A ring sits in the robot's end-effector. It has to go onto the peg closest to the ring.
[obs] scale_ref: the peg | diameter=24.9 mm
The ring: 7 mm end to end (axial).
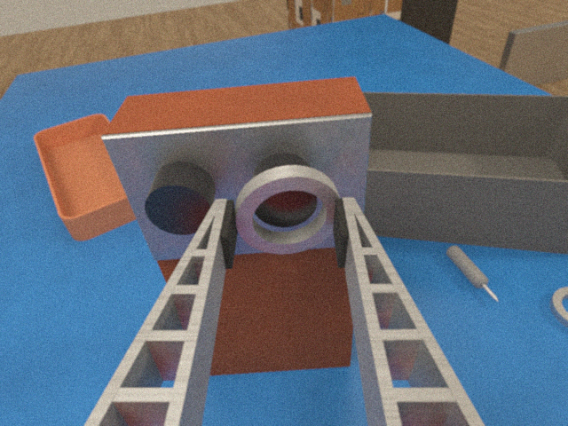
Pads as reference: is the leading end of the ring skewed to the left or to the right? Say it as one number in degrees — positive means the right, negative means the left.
-8

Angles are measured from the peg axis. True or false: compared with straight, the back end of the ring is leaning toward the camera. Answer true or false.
false

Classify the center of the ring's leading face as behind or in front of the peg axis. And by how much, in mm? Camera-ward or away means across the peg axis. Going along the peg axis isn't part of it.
1.3 mm in front

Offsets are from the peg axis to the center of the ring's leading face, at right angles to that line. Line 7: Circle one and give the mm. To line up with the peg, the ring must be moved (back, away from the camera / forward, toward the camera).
Back, away from the camera, 1.3 mm

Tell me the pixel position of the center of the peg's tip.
(284, 203)

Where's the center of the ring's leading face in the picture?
(287, 206)

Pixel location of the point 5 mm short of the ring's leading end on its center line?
(289, 216)

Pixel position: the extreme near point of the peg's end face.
(282, 176)

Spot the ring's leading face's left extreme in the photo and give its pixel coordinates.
(235, 213)

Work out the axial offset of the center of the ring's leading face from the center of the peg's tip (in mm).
3.6

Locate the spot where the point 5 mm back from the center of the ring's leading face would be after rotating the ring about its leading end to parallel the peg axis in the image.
(287, 215)

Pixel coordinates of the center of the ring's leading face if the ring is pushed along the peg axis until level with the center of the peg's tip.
(286, 200)

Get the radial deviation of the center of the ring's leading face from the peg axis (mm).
1.6
